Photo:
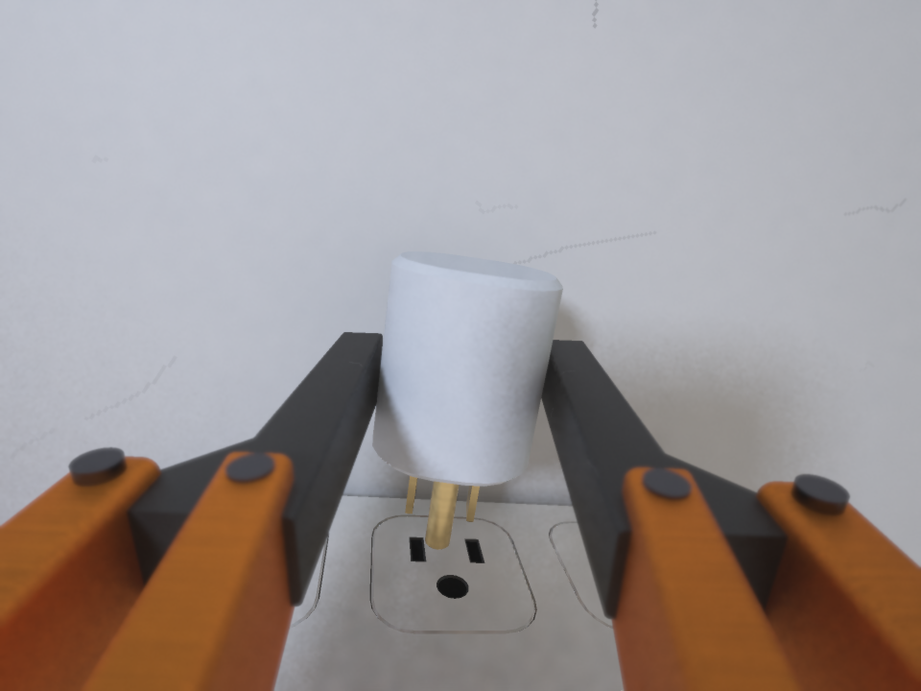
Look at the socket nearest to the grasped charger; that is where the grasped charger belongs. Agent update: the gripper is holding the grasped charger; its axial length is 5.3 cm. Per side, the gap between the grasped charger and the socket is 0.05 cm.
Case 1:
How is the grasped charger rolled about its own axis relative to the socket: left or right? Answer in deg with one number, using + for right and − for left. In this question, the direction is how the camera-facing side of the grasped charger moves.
-9

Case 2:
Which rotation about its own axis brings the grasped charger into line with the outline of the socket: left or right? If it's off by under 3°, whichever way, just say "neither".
right

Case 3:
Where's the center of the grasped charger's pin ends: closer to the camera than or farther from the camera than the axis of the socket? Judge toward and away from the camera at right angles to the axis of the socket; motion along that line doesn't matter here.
closer
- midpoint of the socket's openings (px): [449, 565]
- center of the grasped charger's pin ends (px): [438, 524]
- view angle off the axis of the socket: 52°
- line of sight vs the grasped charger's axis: 55°
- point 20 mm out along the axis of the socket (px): [462, 481]
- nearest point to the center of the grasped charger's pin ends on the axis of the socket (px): [456, 523]
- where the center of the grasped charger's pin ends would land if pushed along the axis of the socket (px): [431, 568]
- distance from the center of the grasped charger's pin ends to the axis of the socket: 4 mm
